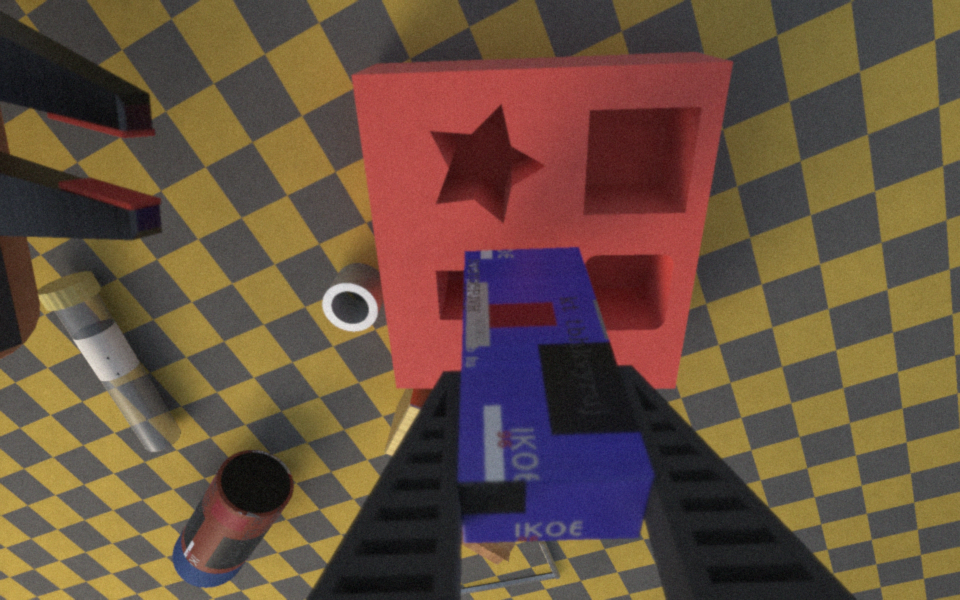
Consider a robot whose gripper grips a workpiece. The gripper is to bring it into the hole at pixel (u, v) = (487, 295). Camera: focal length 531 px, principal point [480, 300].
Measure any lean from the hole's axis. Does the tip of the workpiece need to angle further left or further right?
Further right
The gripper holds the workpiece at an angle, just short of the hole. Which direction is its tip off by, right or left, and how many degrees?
Left, 3.1 degrees
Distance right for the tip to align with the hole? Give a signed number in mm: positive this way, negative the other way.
-9.8
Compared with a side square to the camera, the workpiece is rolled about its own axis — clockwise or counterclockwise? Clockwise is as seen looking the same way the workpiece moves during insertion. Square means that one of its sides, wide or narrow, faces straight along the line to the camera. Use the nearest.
clockwise
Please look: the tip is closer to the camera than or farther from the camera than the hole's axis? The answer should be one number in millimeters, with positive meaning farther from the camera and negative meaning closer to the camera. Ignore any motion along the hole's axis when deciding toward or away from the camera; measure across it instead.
-14.0
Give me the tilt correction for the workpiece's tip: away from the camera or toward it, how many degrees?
Away from the camera, 5.9°
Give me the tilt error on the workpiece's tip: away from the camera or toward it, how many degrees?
Toward the camera, 5.9°
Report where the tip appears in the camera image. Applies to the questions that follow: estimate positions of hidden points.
[521, 274]
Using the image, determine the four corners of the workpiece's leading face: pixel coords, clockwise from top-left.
[466, 251], [576, 247], [572, 296], [469, 300]
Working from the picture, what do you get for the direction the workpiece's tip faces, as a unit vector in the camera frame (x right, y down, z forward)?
[-0.01, -0.57, 0.82]
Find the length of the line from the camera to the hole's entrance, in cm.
16.6 cm
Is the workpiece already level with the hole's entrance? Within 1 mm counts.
no
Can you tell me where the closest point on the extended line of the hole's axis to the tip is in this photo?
[486, 317]
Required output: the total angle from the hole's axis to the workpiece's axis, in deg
6.7 deg
